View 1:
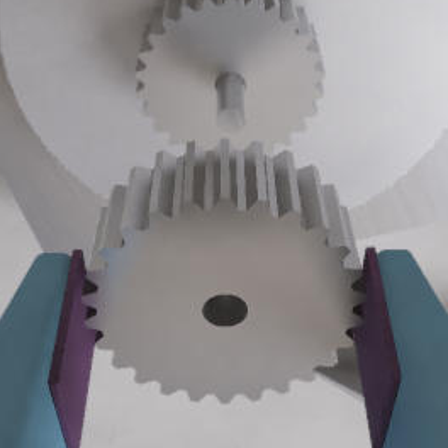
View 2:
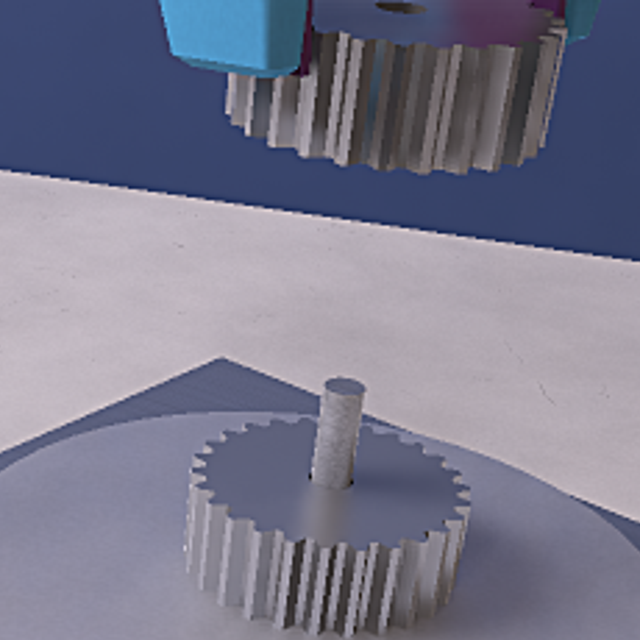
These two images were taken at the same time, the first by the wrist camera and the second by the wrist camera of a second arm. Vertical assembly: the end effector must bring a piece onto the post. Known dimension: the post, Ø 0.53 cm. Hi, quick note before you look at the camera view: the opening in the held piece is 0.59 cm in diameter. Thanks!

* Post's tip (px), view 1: (231, 121)
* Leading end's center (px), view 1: (224, 245)
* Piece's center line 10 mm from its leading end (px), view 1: (225, 295)
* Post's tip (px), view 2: (344, 386)
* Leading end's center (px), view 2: (383, 124)
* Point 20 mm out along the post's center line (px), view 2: (367, 232)
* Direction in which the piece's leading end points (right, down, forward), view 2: [-0.07, 0.82, 0.57]
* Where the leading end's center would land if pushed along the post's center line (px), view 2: (345, 380)
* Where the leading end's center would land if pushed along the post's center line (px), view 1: (223, 127)

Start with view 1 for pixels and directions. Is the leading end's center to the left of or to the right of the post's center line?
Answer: Left

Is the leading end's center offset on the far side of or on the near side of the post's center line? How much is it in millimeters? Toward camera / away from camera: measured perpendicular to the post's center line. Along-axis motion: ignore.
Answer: Far side, 1.3 mm
